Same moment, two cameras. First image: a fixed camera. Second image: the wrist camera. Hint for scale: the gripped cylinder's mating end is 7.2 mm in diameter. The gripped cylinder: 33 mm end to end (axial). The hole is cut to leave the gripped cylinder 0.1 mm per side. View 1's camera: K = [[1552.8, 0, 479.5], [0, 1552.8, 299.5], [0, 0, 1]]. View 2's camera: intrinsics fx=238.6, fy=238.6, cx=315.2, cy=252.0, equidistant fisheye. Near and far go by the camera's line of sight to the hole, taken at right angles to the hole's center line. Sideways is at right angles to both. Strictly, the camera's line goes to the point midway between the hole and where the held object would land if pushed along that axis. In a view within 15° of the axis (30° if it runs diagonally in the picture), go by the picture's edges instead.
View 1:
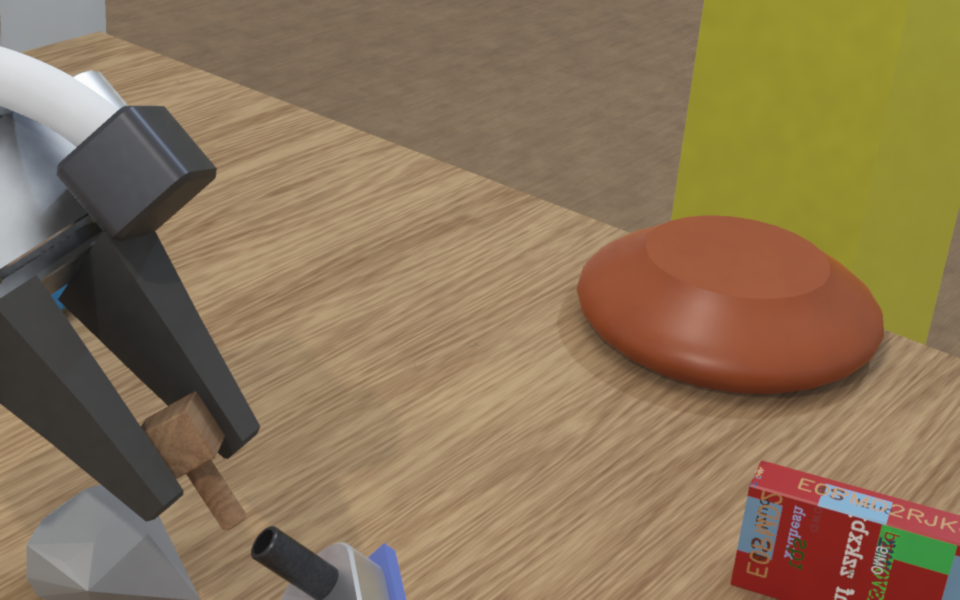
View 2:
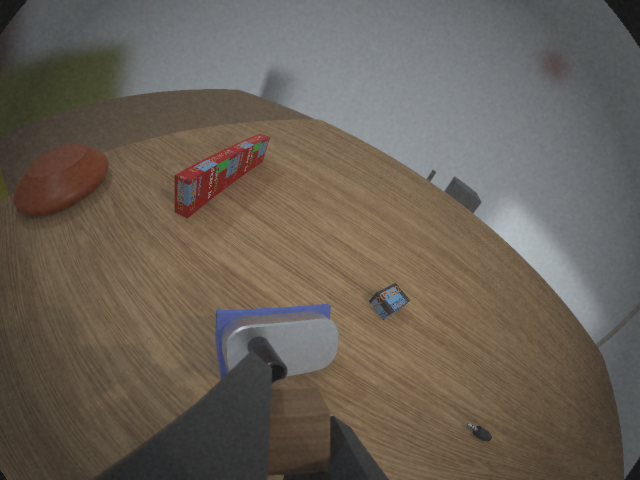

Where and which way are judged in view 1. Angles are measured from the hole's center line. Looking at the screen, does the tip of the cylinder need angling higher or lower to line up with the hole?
Higher

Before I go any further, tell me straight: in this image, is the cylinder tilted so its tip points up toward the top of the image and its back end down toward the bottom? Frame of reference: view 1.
No

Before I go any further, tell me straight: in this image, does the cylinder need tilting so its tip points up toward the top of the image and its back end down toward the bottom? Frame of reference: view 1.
Yes

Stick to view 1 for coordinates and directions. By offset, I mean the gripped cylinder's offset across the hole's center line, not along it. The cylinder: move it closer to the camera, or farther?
Closer

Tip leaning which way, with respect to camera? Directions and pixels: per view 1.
Toward the camera.

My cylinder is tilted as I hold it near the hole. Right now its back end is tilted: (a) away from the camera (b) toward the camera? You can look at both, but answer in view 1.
a

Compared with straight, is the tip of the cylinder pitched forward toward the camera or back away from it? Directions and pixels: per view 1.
The tip is pitched forward toward the camera.
